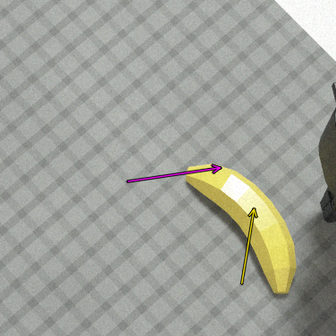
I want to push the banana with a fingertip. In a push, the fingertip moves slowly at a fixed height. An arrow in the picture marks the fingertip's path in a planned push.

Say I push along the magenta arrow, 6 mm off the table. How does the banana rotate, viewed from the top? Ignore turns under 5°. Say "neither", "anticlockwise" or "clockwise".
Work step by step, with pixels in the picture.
The push goes from (127, 181) to (220, 167).
In the picture, it goes mostly right.
The center of mass is at (250, 217).
The push's line passes above the center of mass.
Pushing right, above the center of mass, turns it clockwise.
Answer: clockwise
